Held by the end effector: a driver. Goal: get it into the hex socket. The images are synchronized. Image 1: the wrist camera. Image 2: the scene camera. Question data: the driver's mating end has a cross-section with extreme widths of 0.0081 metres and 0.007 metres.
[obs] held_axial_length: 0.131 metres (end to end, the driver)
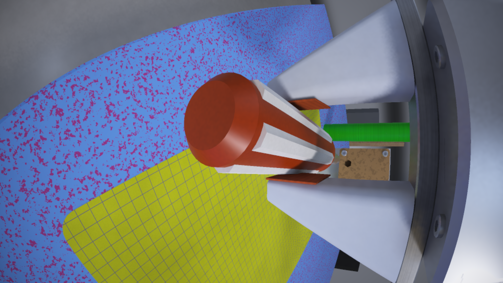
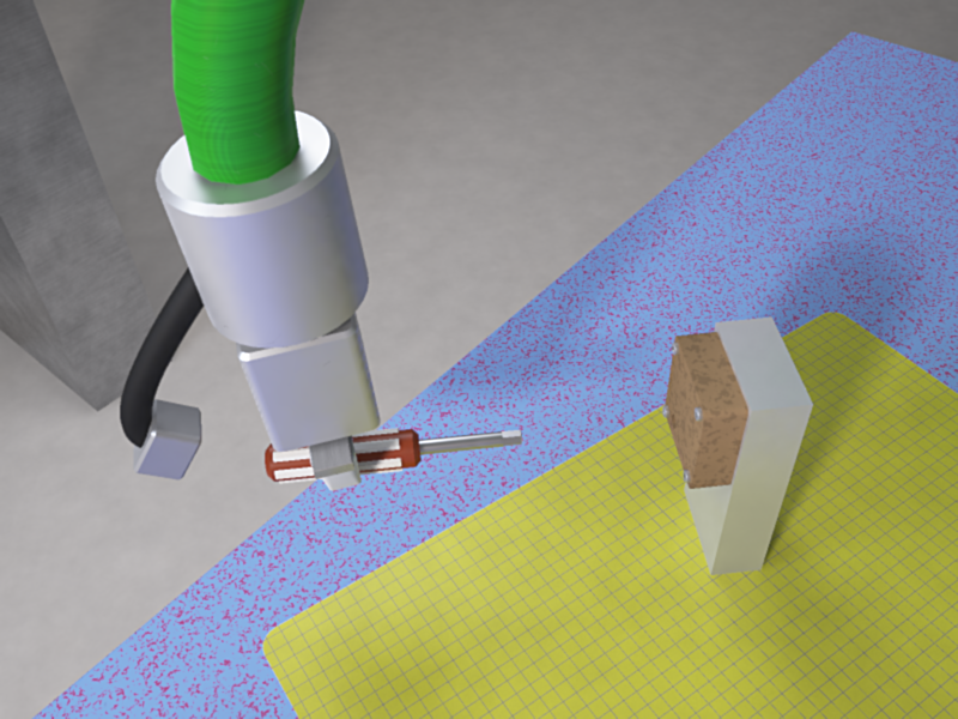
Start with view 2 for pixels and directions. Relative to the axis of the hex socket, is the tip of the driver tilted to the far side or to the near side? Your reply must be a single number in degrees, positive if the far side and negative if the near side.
0
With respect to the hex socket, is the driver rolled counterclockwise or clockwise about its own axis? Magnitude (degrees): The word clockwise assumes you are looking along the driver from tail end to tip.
Hard to tell from this view: somewhere between 4° clockwise and 29° counterclockwise. I'd look again from closer, or from another side.
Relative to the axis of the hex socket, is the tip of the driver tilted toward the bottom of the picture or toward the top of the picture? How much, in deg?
0°
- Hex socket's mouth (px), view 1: (347, 163)
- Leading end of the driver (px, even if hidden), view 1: (335, 159)
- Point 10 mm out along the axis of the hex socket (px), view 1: (346, 163)
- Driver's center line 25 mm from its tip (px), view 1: (328, 156)
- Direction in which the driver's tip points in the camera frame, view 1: [0.55, 0.14, 0.83]
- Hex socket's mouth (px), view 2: (673, 421)
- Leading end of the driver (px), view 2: (521, 437)
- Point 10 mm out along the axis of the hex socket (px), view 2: (654, 423)
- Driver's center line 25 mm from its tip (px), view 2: (473, 441)
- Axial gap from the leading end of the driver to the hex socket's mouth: 79.6 mm
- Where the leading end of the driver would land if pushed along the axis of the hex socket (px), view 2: (673, 421)
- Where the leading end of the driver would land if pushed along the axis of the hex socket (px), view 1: (347, 163)
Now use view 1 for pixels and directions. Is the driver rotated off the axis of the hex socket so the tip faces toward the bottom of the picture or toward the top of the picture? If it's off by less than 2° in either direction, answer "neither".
neither
